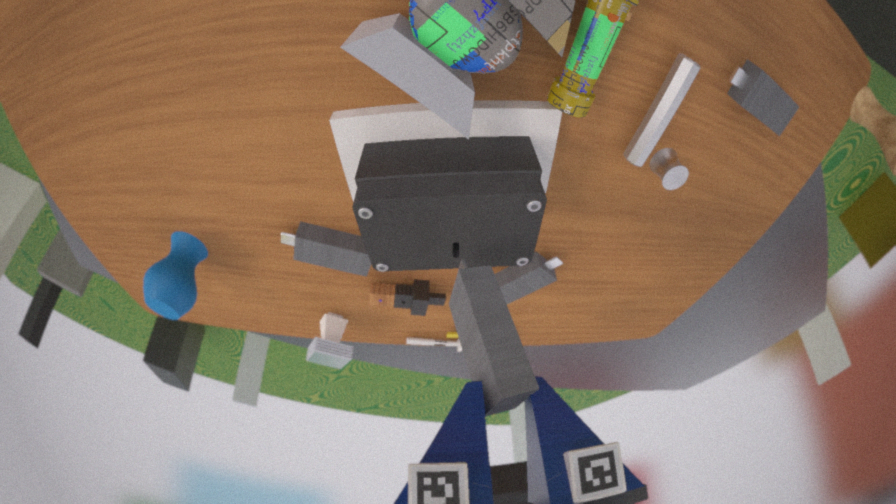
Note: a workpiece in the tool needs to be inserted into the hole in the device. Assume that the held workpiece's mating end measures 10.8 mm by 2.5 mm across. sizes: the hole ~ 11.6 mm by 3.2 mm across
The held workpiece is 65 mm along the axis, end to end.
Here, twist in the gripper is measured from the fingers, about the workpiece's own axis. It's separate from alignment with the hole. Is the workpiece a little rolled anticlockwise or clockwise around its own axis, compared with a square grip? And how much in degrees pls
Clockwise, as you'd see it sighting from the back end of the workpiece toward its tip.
Clockwise, 11°

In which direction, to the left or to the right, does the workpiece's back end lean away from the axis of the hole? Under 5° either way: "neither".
Right

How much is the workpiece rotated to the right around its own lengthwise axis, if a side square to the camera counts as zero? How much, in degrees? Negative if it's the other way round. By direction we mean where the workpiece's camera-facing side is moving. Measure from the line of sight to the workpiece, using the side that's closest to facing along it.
22

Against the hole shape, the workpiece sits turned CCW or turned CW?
CW

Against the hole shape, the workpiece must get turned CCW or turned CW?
CCW

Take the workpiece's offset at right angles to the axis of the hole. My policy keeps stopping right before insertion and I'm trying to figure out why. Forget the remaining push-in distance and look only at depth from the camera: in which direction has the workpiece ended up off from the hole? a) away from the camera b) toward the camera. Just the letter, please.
a

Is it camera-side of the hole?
No.

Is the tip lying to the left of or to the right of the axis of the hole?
Right

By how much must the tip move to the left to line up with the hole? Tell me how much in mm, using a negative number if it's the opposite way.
2.2

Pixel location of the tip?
[461, 265]

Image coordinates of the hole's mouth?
[456, 250]

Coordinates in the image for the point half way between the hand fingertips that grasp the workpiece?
[503, 381]

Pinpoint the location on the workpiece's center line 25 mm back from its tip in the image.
[478, 313]

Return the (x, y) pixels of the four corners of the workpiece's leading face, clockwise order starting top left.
[461, 258], [466, 258], [462, 272], [457, 272]

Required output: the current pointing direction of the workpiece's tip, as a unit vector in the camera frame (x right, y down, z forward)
[-0.25, -0.74, 0.62]

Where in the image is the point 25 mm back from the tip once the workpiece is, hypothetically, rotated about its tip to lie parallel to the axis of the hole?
[464, 315]

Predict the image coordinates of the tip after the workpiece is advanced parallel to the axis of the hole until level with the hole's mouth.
[460, 252]
